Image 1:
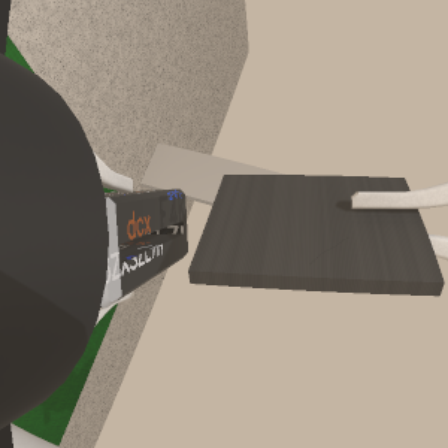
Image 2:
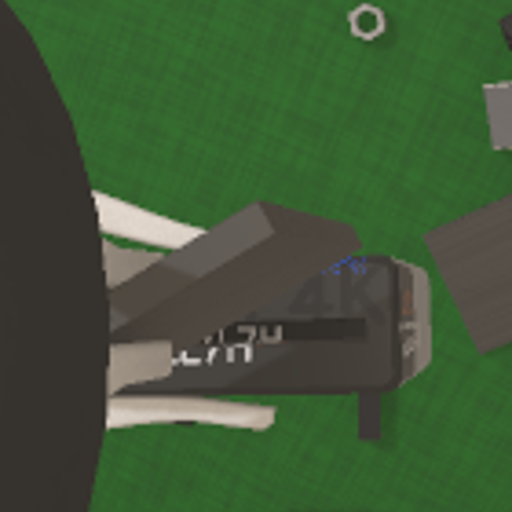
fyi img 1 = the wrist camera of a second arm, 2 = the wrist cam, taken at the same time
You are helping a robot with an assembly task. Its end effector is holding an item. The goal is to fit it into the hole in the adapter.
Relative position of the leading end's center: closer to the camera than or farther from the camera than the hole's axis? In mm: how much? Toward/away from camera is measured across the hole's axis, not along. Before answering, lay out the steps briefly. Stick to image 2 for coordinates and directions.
Image 2: leading end at (231, 309), hole at (232, 334)
Image 1: leading end at (209, 220), hole at (158, 238)
Let g be the gap along the axis, d the offset away from image 2's camera, and s the offset downward in image 2
s ≈ -4.8 mm
In image 2 it looks -0.4 mm out along the axis: 0.28 g + 0.96 d + 0.04 s = -0.4
In image 1 it looks 16.7 mm out along the axis: 0.93 g - 0.35 d + 0.07 s = 16.7
Solving: g = 16.4 mm, d = -5.0 mm
Final answer: closer, 5.0 mm
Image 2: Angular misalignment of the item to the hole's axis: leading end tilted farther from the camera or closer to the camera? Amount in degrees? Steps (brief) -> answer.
If it were straight, the item would be seen about 16° from end-on
It's seen about 16° from end-on
Its back end leans 16 - 16 = 0°
Final answer: 0°
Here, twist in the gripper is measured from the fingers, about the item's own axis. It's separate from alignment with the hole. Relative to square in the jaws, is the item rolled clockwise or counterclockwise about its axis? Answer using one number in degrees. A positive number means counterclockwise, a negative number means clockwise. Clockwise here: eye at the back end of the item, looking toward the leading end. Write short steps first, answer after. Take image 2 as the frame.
Across its leading end, its midline runs from (225, 299) to (237, 320)
Square in the fingers, that would run from (231, 297) to (232, 322)
So it's rolled about 27° counterclockwise
Final answer: 27
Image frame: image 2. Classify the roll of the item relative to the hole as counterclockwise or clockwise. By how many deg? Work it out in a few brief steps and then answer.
Across its leading end, its midline runs from (225, 299) to (237, 320)
Matched to the hole, that would run from (231, 297) to (232, 322)
So it's rolled about 27° counterclockwise
Final answer: counterclockwise, 27°
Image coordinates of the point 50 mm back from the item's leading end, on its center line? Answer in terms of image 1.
(365, 225)
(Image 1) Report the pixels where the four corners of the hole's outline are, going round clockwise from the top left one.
(119, 244), (183, 221), (183, 234), (121, 263)
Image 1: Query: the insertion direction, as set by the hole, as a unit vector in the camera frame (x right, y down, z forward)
[-0.91, -0.01, 0.40]
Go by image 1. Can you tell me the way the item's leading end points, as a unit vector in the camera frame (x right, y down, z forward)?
[-0.92, -0.04, 0.40]
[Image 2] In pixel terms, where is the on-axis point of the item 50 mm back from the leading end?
(133, 323)
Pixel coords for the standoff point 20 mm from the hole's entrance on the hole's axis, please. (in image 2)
(202, 337)
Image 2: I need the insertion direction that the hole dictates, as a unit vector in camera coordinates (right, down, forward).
[0.32, -0.04, 0.95]
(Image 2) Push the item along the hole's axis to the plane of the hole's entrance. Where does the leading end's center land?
(254, 309)
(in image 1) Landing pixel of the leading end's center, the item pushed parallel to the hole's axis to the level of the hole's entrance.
(162, 221)
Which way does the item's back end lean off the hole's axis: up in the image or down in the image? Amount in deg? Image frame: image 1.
down, 2°
